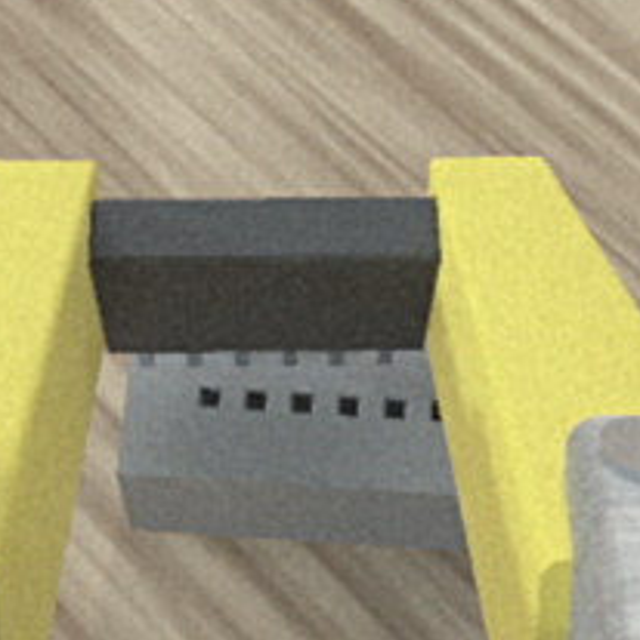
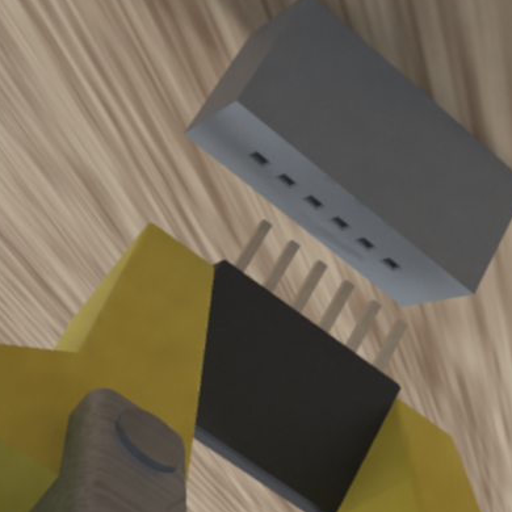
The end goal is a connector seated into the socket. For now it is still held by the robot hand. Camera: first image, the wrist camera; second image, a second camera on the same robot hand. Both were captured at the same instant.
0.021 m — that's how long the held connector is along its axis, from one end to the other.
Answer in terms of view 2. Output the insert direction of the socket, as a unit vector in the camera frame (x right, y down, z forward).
[0.48, -0.79, 0.37]
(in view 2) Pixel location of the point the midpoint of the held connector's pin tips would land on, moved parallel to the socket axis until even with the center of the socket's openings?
[352, 243]
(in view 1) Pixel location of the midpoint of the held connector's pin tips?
[265, 359]
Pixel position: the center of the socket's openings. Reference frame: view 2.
[326, 213]
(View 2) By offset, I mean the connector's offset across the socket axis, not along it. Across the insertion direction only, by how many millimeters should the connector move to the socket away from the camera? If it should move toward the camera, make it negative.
-3.2 mm
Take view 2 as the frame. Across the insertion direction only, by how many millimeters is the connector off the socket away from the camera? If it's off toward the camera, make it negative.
+3.2 mm
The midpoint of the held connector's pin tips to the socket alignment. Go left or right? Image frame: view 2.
Left
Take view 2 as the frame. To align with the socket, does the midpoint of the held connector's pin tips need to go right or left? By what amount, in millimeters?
3.7 mm left
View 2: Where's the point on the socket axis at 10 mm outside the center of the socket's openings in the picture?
[278, 295]
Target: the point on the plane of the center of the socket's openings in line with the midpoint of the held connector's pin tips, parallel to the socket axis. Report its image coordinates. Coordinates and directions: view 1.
[266, 379]
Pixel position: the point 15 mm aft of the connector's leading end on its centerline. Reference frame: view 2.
[263, 400]
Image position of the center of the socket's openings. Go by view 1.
[325, 404]
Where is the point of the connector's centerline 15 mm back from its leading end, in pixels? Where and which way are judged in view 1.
[265, 270]
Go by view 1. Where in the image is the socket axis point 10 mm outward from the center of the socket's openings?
[329, 351]
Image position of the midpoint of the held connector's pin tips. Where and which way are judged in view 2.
[335, 273]
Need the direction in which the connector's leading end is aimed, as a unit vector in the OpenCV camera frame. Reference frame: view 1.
[0.00, 0.53, 0.85]
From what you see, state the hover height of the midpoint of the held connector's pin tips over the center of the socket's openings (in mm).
3.9
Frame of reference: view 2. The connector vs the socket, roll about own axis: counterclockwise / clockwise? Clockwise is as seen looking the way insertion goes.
Counterclockwise
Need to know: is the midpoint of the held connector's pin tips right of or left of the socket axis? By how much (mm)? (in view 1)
4.6 mm left
